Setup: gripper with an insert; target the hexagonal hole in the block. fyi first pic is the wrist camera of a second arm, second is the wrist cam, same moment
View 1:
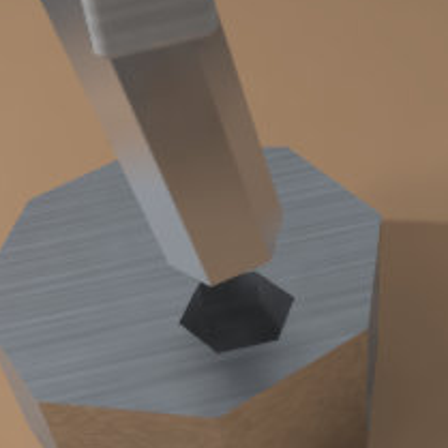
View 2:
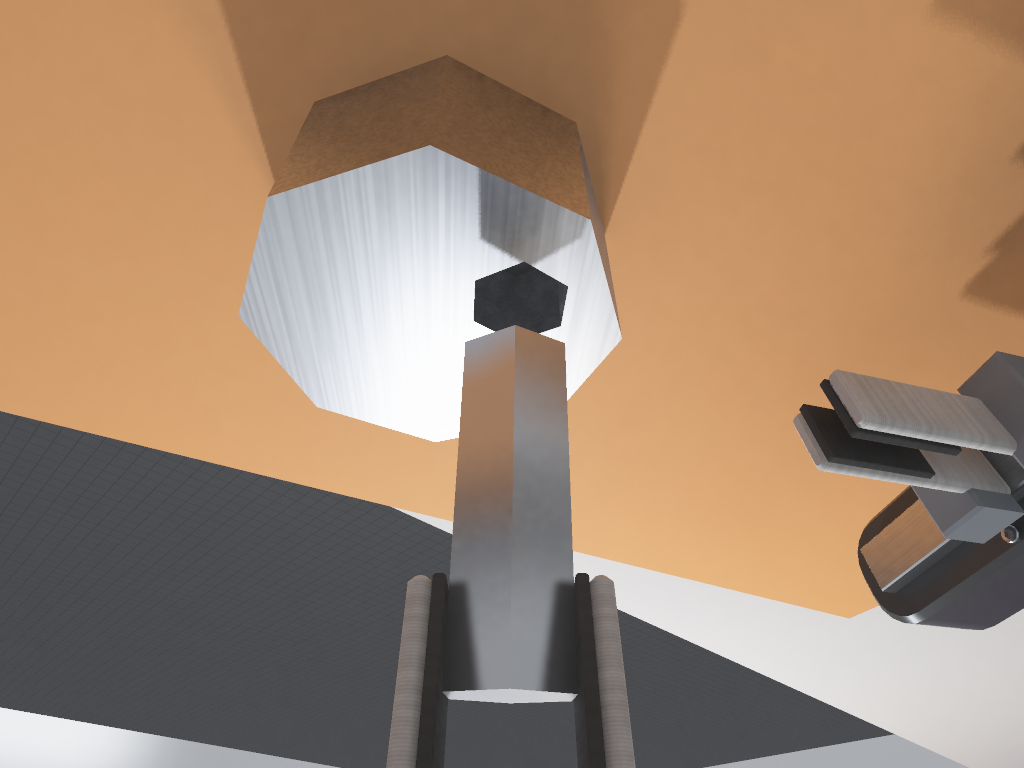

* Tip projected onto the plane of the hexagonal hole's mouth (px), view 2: [514, 303]
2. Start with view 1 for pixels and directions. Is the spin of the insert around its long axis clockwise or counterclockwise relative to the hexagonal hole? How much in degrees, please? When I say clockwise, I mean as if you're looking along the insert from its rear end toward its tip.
Counterclockwise, 4.5°
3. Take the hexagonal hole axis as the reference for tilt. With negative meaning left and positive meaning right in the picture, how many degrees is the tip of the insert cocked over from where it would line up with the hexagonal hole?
10.5°
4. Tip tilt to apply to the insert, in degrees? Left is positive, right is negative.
+10.5°
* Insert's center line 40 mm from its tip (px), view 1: [159, 73]
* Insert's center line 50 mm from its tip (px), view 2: [511, 578]
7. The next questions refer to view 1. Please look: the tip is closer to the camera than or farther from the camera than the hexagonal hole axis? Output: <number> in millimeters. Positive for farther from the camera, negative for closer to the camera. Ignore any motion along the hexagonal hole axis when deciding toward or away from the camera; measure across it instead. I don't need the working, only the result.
+1
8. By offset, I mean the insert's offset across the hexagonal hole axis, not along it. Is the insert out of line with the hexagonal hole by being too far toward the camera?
No
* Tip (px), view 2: [515, 358]
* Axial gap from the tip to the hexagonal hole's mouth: 19 mm
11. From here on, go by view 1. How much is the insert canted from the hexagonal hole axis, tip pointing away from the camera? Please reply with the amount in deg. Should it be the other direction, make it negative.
+1.1
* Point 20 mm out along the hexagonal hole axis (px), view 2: [520, 361]
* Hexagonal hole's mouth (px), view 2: [519, 304]
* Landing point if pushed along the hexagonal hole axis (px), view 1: [236, 306]
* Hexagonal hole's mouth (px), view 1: [237, 310]
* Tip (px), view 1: [226, 240]
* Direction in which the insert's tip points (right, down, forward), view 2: [0.02, -0.85, 0.53]
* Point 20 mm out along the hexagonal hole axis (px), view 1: [227, 241]
